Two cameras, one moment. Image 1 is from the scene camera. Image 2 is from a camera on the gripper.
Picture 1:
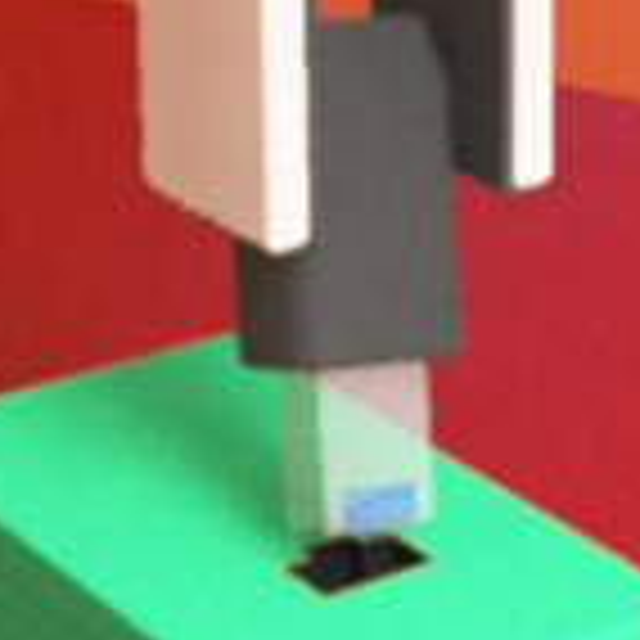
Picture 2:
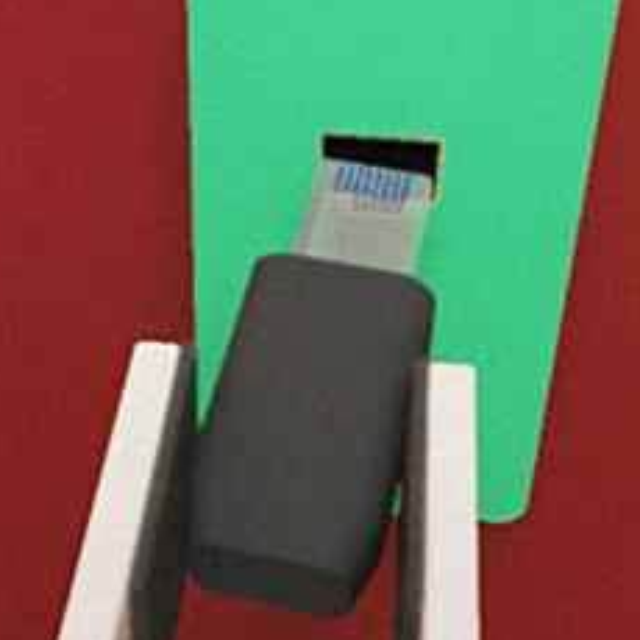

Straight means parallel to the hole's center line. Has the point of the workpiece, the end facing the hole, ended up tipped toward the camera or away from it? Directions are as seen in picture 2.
Toward the camera
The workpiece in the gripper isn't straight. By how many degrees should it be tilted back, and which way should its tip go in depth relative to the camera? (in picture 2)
18°, tip away from the camera
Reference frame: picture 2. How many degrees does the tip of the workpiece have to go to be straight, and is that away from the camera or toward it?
18°, away from the camera
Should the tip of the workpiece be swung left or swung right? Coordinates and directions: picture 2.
It should be swung left.
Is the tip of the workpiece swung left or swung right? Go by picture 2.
It's swung right.
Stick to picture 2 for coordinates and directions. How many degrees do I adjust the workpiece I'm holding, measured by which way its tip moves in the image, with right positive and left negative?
-9°
